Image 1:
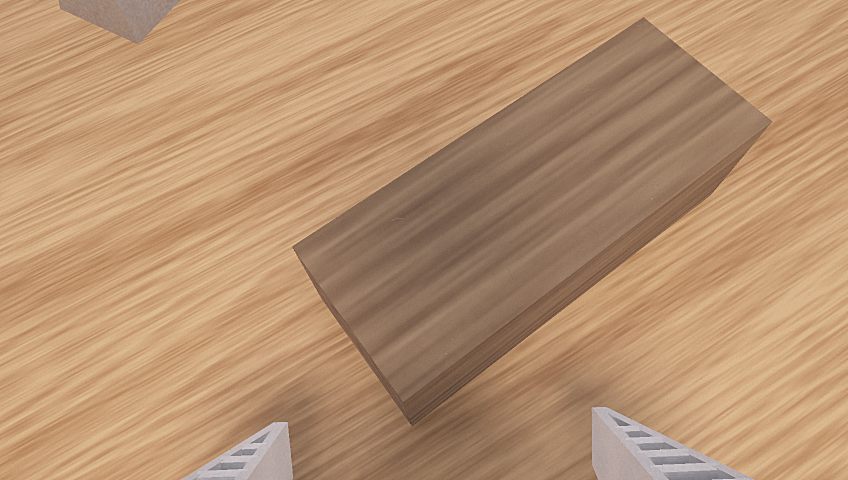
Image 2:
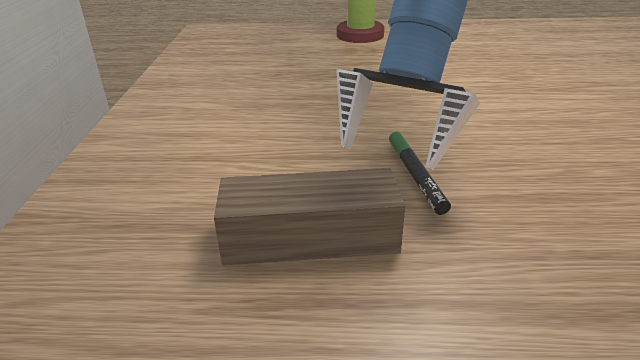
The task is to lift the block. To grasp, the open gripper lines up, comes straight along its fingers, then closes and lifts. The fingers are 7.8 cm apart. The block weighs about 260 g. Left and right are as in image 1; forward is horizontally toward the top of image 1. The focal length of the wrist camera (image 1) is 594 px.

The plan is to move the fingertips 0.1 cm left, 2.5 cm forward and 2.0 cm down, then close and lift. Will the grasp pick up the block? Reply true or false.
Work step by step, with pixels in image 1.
Open fingertips: (310, 370) and (564, 358)
Their height above the table: 3.2 cm
Way in: clear.
The fingers overlap it by 2.1 cm from their tips.
They meet a corner or a slope.
That's too steep for friction to hold.
Answer: false
